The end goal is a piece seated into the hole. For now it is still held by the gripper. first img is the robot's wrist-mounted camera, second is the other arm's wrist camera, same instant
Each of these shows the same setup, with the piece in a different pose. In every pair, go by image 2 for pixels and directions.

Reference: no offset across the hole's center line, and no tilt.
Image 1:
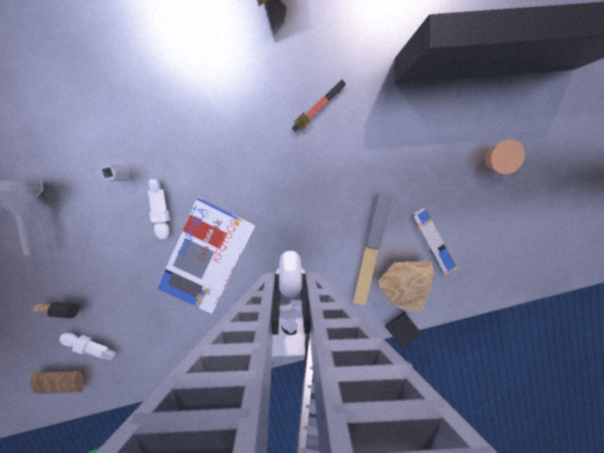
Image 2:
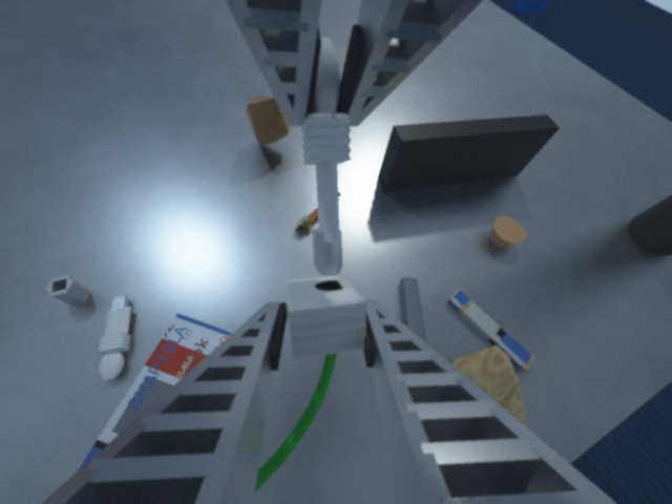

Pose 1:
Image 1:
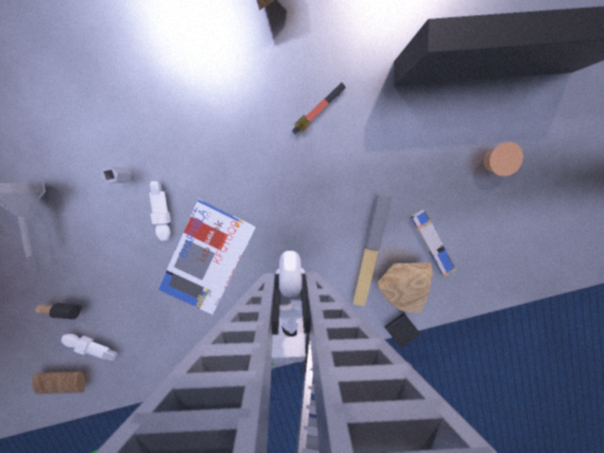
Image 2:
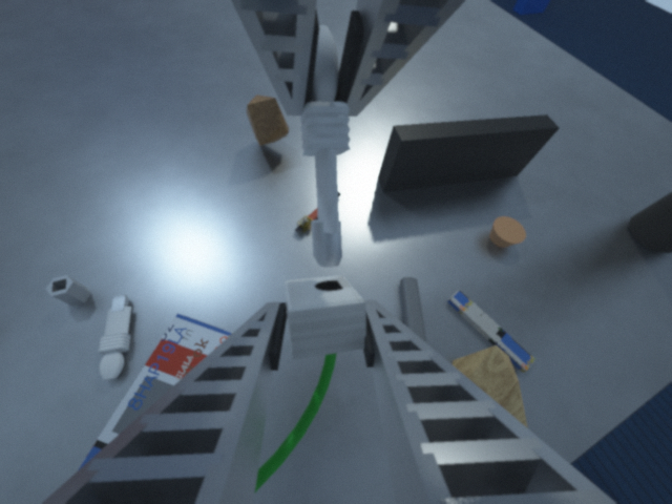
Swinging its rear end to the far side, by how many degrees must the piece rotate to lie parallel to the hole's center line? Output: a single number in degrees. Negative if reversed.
0
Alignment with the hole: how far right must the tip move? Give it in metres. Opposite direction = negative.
0.000
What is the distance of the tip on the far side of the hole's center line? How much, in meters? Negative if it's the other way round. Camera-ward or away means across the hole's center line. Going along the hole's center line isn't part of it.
0.000
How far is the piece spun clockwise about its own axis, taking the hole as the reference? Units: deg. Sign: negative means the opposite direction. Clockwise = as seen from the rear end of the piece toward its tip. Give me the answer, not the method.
0

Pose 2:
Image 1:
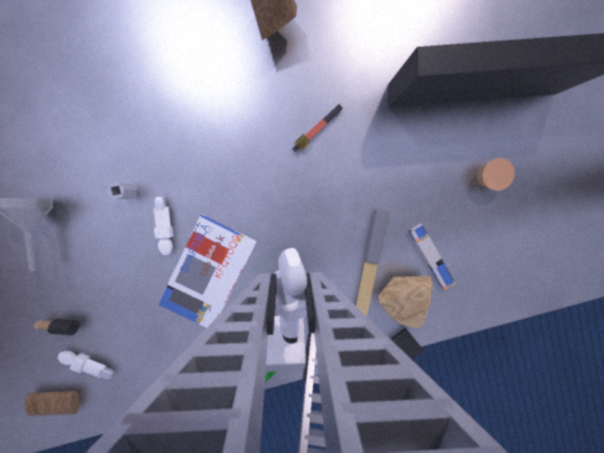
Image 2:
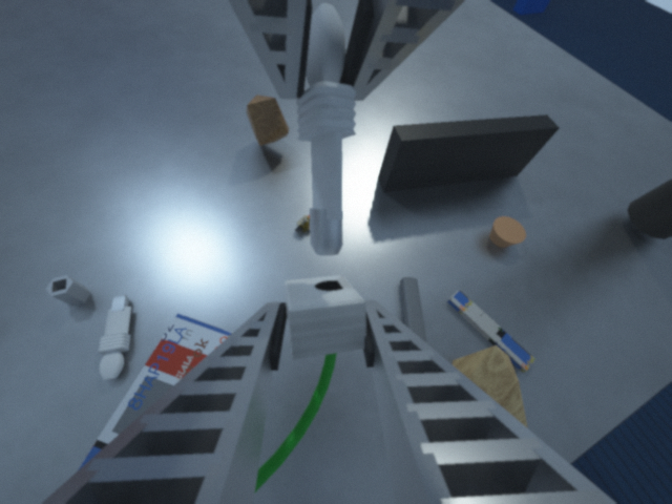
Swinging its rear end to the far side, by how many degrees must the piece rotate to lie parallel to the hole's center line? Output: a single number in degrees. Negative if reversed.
0
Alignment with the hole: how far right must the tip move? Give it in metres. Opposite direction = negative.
0.001
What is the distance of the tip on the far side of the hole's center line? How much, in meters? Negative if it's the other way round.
-0.002
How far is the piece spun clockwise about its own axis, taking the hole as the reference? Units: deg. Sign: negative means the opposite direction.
-16

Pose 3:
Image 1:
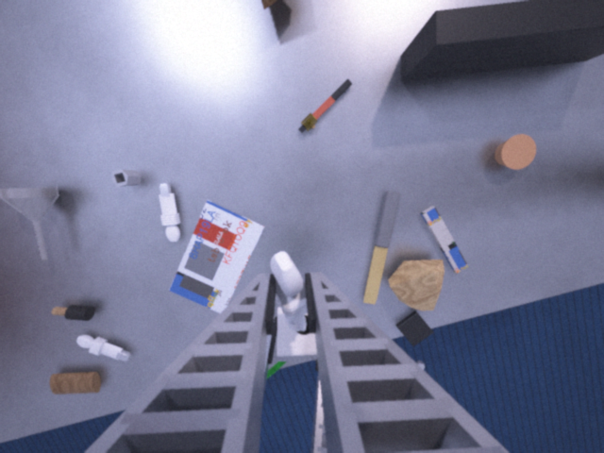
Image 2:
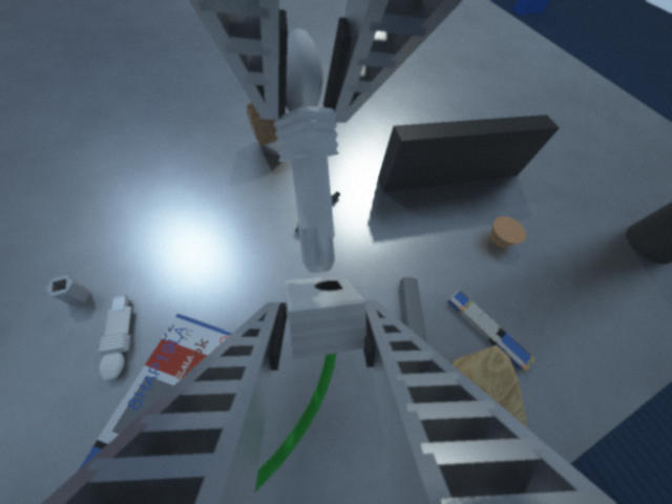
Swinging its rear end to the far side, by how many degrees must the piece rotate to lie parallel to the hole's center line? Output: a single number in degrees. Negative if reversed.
0
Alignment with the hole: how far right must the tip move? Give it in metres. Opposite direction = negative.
0.003
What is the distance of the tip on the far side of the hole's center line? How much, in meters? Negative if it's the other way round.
-0.001
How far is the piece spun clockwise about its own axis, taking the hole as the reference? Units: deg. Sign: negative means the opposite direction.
-27

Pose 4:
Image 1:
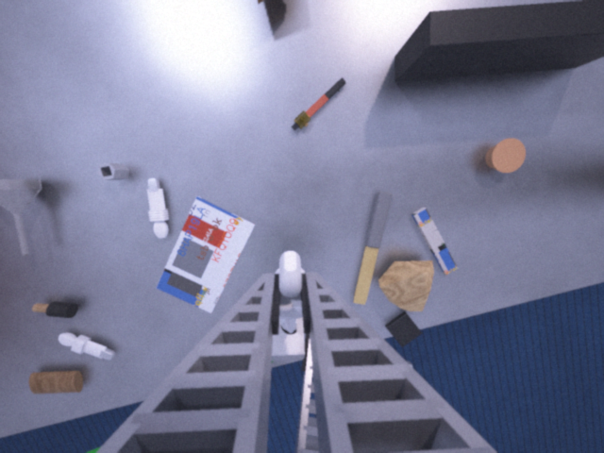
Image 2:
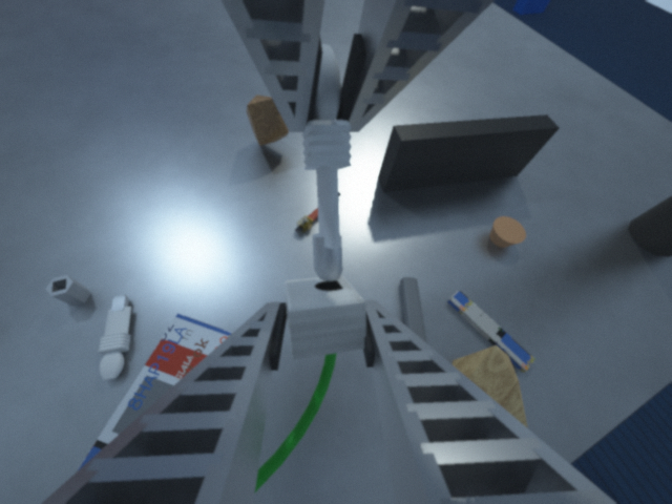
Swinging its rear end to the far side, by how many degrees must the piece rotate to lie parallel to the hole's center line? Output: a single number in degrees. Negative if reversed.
0
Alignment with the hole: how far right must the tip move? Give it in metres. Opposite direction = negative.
0.000
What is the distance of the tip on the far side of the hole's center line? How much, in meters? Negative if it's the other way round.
0.000
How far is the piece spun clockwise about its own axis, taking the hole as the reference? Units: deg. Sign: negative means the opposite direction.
0

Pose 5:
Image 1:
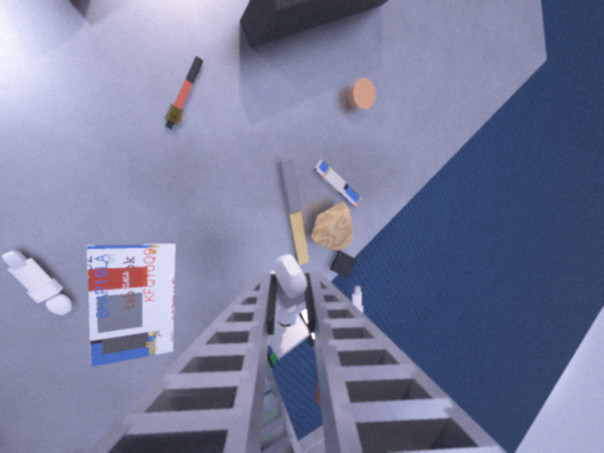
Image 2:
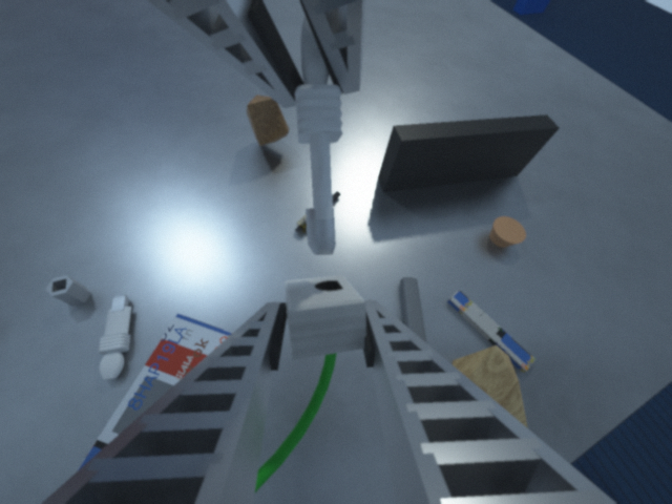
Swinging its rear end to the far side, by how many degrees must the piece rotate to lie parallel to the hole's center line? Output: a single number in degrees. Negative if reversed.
-1
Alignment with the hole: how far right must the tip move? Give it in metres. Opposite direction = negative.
0.002
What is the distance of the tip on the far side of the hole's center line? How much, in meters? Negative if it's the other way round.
-0.001
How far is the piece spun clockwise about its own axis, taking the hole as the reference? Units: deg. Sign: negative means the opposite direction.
6
